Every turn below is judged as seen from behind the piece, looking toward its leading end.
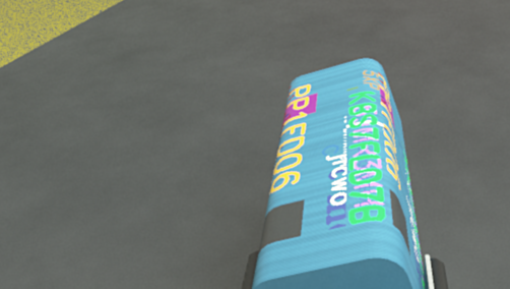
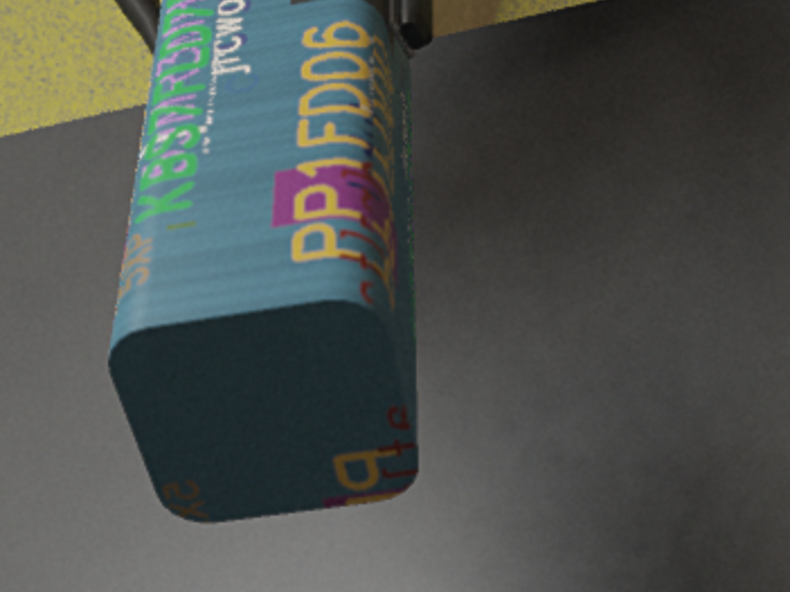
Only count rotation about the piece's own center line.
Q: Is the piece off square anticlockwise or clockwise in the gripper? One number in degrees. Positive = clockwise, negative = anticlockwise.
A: -18
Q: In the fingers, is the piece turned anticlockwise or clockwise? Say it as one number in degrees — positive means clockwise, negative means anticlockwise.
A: -18
